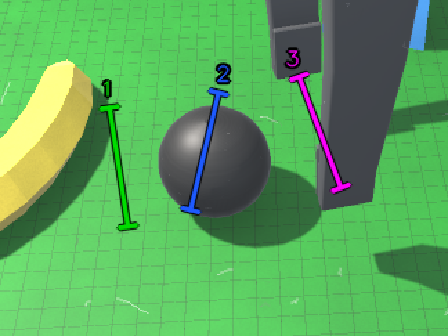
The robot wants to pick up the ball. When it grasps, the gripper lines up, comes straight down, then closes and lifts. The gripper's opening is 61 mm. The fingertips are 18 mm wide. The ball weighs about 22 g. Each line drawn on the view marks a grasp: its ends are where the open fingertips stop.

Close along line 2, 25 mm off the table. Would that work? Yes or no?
Yes
